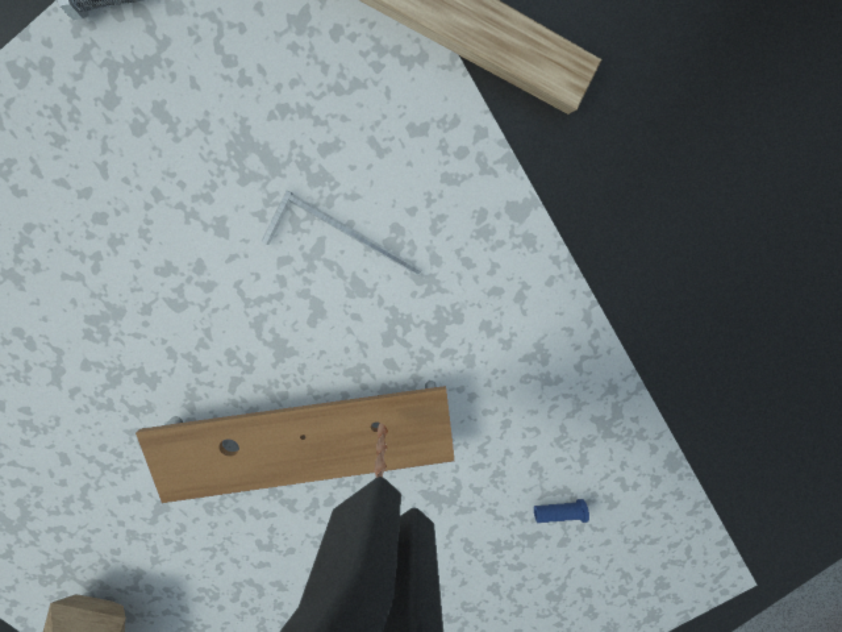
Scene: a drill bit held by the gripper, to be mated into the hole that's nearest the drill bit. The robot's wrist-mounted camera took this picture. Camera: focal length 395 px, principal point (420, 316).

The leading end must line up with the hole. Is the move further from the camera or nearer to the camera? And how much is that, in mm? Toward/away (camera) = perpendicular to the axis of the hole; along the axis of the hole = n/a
Further, 5.2 mm

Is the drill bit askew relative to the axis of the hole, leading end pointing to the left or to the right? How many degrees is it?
0°

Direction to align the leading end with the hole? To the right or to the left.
Left

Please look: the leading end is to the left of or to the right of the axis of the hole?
Right

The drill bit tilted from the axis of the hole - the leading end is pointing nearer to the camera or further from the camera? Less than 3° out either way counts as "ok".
ok
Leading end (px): (383, 427)
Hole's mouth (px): (376, 426)
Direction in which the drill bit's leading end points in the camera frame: [-0.06, -0.28, 0.96]
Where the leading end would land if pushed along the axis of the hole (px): (383, 415)
